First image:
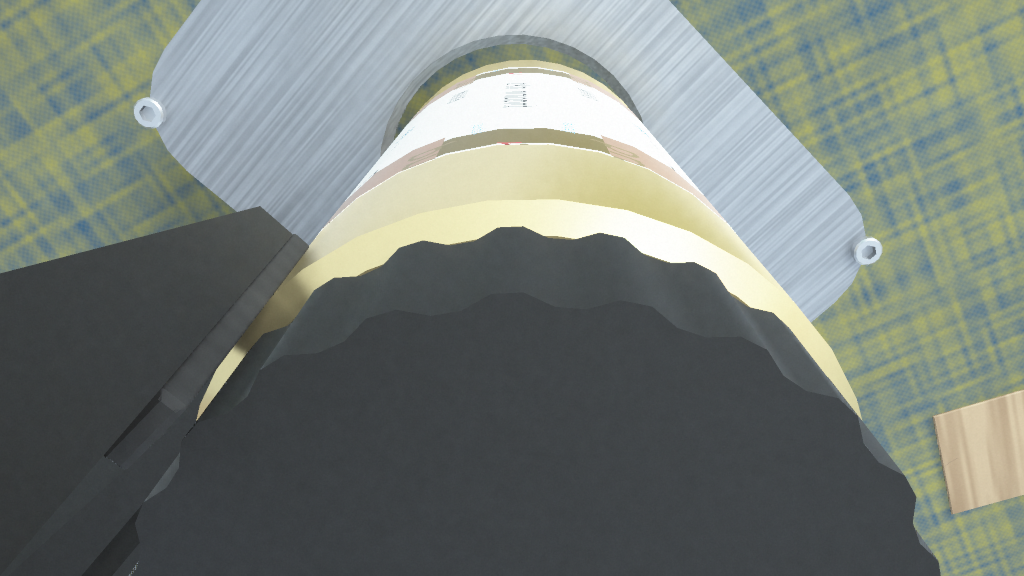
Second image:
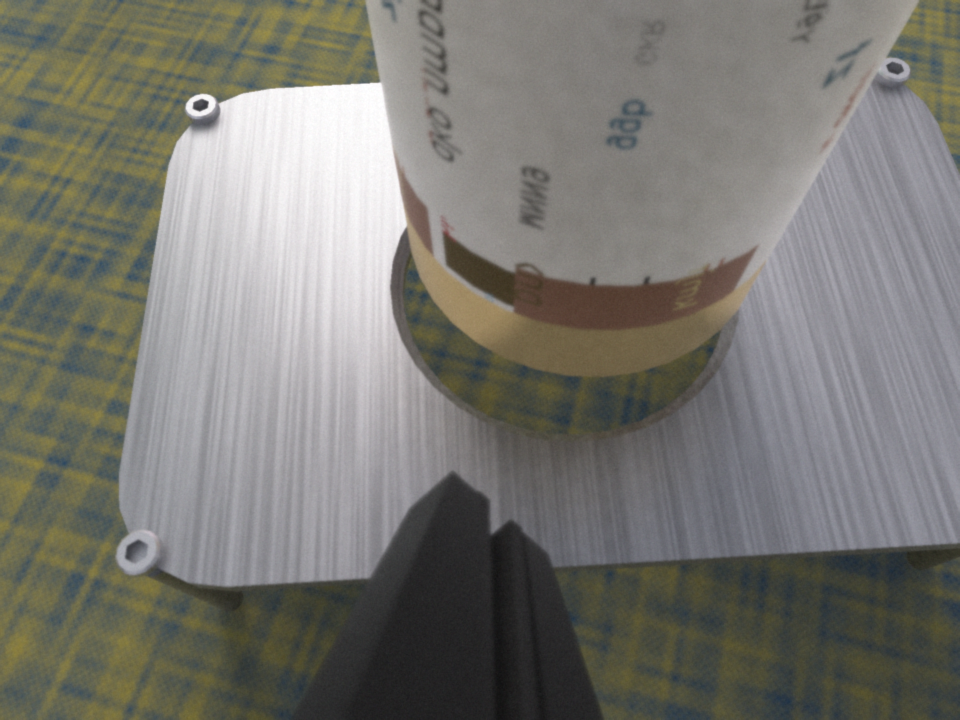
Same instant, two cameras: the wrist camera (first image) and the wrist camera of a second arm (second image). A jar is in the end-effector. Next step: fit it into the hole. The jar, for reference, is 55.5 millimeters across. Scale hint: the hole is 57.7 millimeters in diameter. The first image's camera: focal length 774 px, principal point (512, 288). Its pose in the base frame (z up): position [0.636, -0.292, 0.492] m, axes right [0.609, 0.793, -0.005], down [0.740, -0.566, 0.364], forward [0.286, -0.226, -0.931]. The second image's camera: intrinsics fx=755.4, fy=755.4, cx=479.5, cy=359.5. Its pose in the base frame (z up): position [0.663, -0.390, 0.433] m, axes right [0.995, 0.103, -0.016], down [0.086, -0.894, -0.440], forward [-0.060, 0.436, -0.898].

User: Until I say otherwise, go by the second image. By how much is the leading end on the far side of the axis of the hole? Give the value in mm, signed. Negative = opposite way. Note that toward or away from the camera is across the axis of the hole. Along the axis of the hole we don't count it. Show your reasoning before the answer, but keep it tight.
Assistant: The second image: leading end at (581, 225), hole at (563, 277)
The first image: leading end at (524, 195), hole at (515, 177)
Let g be the gap along the axis, d the offset away from the second image's camera, and s the offset to the right in the second image
s ≈ 1.6 mm
In the second image it looks 8.7 mm out along the axis: 0.54 g + 0.84 d - 0.01 s = 8.7
In the first image it looks 3.9 mm out along the axis: 0.23 g - 0.53 d + 0.82 s = 3.9
Solving: g = 14.2 mm, d = 1.3 mm
=> 1.3
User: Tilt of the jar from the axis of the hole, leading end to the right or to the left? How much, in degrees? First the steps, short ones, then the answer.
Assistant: Leading end at (581, 225)
30 mm back along its center line: (606, 83)
If it were straight, that would be at (606, 82)
The difference has a component of 0.5 px to the left
At about 8.02 px/mm, that's 0.5 / 8.02 = 0.1 mm
Its rear end leans asin(0.1 / 30) = 0° that way
=> 0 deg
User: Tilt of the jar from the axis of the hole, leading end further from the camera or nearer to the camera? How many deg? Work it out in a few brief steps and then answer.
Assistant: Leading end at (581, 225)
30 mm back along its center line: (606, 83)
If it were straight, that would be at (606, 82)
The difference has a component of 1.3 px nearer to the camera
At about 5.85 px/mm, that's 1.3 / 5.85 = 0.2 mm
Its rear end leans asin(0.2 / 30) = 0° that way
=> 0 deg
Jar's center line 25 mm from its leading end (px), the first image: (524, 231)
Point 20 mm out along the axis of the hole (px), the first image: (515, 200)
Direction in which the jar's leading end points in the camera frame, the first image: [0.01, -0.37, 0.93]
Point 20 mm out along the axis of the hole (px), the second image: (574, 207)
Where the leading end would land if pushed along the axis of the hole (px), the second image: (573, 273)
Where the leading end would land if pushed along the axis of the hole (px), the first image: (523, 180)
